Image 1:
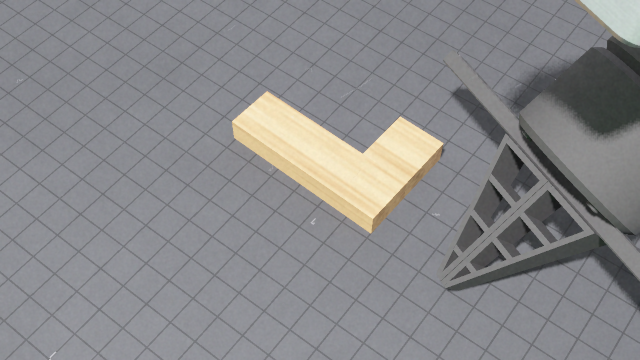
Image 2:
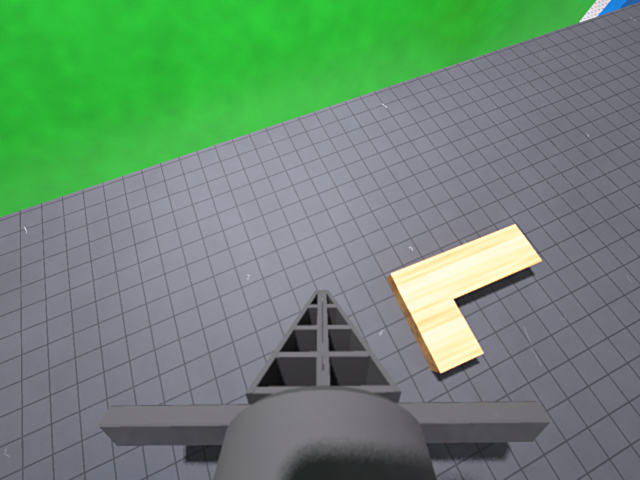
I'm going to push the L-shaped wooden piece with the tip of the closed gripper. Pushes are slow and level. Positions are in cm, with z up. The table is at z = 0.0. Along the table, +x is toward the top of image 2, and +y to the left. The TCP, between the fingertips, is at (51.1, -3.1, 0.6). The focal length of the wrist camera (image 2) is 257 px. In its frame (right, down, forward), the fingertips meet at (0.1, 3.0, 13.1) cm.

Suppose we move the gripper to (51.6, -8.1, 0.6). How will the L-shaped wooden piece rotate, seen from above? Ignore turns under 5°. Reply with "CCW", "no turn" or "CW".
no turn

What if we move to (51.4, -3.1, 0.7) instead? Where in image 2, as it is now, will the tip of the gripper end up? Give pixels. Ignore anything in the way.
(322, 293)
